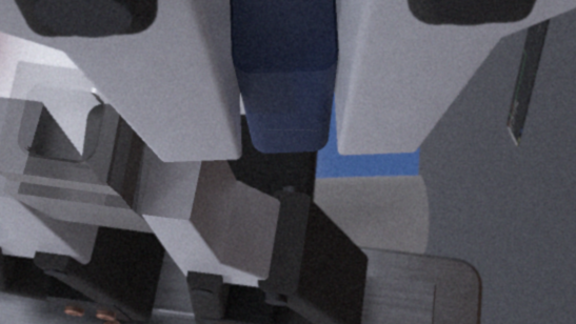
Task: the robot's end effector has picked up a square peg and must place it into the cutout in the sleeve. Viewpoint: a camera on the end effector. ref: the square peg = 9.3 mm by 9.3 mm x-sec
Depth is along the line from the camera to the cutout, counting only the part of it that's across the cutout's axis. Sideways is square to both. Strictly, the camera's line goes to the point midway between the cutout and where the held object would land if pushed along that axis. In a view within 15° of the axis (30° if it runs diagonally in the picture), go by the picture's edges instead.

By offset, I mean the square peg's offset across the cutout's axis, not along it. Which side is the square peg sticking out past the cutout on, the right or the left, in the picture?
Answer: right

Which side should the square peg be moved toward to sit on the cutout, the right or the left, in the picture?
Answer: left

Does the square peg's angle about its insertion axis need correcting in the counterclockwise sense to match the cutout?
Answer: No.

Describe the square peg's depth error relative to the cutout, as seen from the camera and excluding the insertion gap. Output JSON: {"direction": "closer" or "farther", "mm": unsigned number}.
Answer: {"direction": "closer", "mm": 19.2}
